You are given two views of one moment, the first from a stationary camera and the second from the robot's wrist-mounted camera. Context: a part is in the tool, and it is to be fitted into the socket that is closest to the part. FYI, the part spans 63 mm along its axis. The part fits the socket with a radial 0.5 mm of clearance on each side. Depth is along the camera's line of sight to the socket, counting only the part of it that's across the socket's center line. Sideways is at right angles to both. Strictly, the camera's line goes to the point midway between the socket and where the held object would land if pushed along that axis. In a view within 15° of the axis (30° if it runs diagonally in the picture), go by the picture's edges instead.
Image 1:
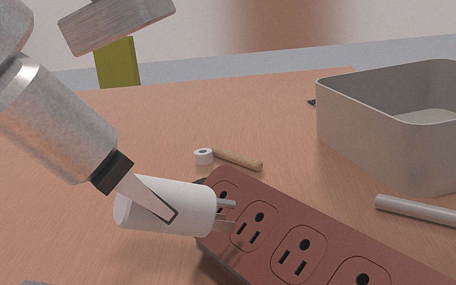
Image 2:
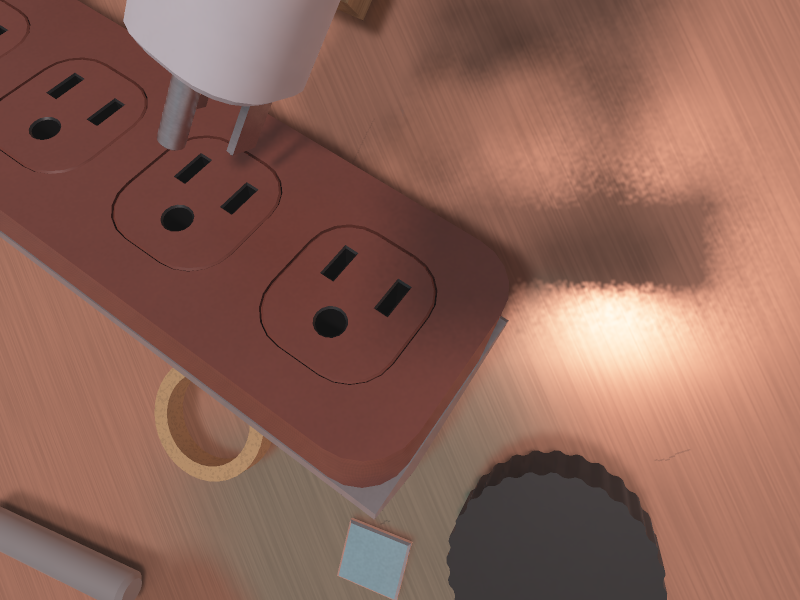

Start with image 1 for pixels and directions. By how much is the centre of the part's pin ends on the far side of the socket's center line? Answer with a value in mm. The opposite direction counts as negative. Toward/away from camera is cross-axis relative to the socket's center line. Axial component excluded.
+1.2

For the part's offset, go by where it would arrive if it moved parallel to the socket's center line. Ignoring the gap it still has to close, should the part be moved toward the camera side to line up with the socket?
Yes

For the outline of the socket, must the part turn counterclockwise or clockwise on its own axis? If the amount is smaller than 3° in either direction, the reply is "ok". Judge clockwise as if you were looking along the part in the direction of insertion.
ok

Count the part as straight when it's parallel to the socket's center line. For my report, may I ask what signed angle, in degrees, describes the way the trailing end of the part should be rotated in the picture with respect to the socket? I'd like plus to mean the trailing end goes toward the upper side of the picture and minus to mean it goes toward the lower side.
+28°

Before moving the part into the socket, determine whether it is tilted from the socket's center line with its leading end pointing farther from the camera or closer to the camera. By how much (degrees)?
Closer, 9°

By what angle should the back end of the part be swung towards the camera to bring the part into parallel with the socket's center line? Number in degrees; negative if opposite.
+9

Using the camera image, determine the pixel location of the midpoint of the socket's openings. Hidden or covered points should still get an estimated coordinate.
[253, 225]

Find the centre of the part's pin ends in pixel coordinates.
[231, 215]

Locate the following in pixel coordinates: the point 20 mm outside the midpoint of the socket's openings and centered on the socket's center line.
[233, 208]

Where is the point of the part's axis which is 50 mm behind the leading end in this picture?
[146, 203]

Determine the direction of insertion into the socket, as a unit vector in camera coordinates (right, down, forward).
[0.58, 0.57, 0.58]

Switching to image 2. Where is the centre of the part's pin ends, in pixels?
[195, 135]

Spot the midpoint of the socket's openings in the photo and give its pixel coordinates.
[198, 199]

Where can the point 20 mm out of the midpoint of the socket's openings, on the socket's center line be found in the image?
[171, 128]

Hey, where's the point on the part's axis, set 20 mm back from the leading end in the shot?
[225, 34]

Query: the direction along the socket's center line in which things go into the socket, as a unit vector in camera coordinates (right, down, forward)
[-0.06, 0.47, 0.88]

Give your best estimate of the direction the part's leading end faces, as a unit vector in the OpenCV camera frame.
[-0.45, 0.64, 0.63]

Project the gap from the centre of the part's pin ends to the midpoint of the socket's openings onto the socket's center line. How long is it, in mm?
16.4 mm

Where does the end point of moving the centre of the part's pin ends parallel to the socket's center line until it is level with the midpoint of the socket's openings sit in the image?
[214, 192]

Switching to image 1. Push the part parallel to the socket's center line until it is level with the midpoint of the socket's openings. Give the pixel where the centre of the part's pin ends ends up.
[248, 228]

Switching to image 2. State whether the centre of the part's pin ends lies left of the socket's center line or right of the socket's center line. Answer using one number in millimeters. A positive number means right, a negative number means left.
+3.5

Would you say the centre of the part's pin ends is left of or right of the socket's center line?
Right
